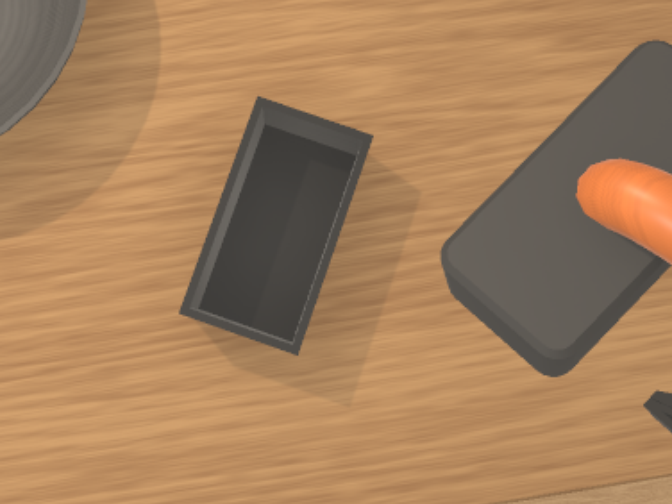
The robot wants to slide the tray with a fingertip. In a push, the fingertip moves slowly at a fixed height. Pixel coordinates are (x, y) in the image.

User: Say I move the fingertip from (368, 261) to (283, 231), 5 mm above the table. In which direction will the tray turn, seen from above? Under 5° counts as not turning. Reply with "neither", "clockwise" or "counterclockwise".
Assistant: neither
